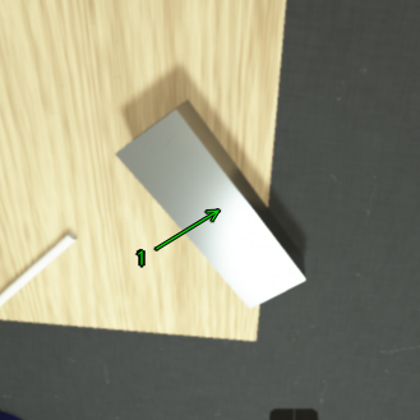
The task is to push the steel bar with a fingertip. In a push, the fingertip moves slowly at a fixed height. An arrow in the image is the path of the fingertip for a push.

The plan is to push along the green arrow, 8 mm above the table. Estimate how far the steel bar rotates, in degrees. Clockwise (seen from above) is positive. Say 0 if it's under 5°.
0
